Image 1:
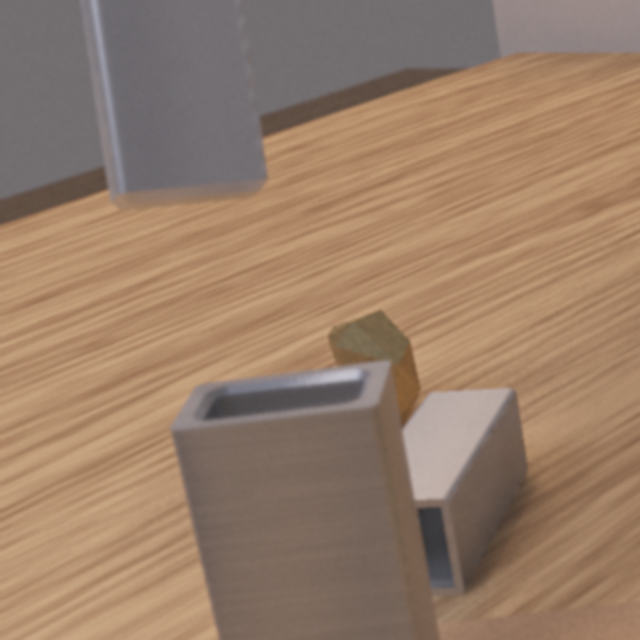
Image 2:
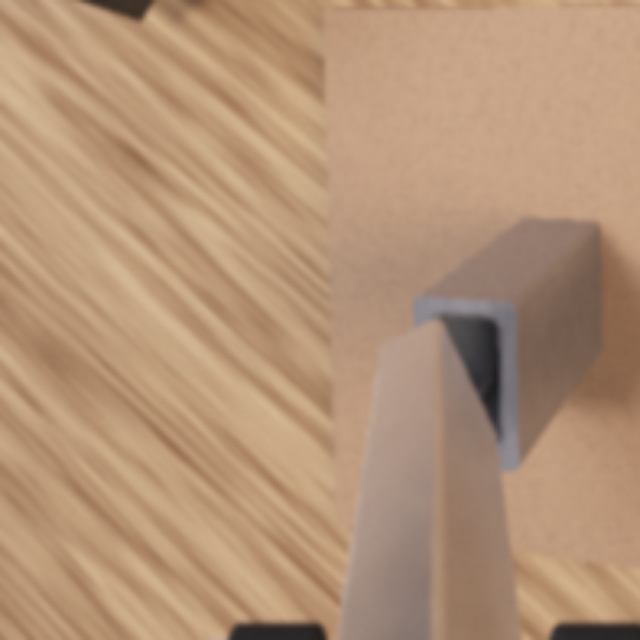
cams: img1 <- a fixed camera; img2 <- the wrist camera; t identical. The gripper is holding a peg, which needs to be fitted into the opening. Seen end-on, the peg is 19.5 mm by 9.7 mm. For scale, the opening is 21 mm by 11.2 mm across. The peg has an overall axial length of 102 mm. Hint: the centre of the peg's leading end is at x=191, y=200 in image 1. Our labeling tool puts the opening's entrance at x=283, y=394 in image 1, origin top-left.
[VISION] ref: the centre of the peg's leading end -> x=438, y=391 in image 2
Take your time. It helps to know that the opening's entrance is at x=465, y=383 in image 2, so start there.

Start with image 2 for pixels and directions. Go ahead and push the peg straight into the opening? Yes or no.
No. Tilt the peg's tail end 19 degrees to the left, pivoting on its tip. Roll it 25 degrees clockwise, as seen from its tail end. Shift the peg 4.7 mm to the left and 8.0 mm toward the bottom of the picture. Then slide it straight in.
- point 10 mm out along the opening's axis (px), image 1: x=268, y=323
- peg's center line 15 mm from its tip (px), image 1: x=174, y=86
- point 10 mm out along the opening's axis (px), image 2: x=445, y=404
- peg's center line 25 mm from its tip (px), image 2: x=438, y=456
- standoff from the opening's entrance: 26.5 mm
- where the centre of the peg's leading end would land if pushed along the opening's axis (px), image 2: x=493, y=337
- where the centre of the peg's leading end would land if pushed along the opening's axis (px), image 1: x=231, y=388
